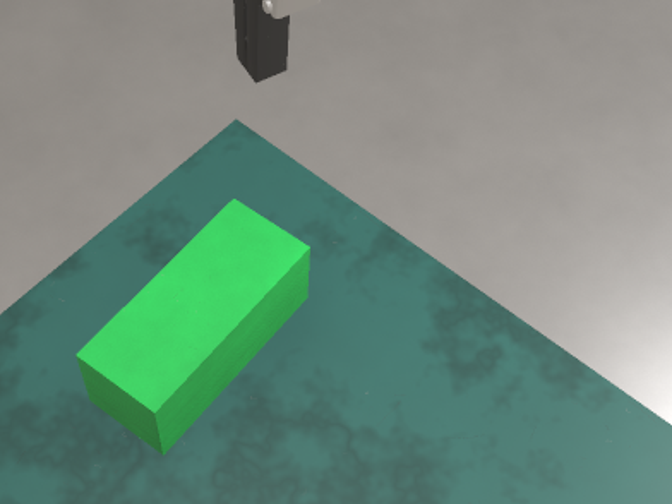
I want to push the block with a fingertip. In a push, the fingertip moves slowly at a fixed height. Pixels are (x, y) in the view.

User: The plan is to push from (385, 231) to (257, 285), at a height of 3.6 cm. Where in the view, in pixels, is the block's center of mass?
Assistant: (199, 324)

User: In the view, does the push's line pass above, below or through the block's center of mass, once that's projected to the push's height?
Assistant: Through it

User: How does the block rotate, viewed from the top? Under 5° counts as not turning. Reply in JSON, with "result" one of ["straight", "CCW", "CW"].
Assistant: {"result": "straight"}
